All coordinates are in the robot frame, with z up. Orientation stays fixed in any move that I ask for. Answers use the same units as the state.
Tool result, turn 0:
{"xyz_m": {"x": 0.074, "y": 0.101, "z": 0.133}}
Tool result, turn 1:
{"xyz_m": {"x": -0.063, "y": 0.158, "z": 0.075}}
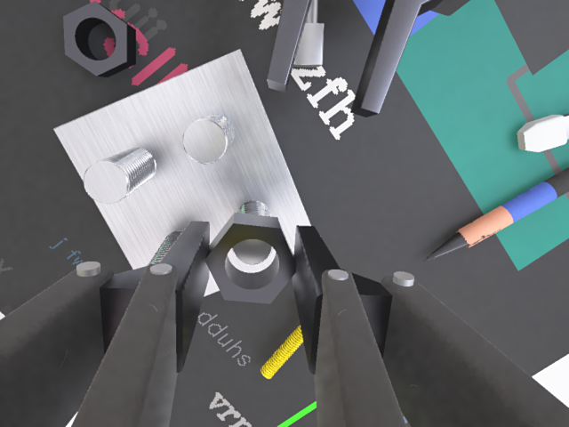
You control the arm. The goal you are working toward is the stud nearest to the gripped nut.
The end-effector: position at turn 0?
{"x": 0.074, "y": 0.101, "z": 0.133}
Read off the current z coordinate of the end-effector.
0.075
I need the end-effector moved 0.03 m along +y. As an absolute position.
{"x": -0.063, "y": 0.188, "z": 0.075}
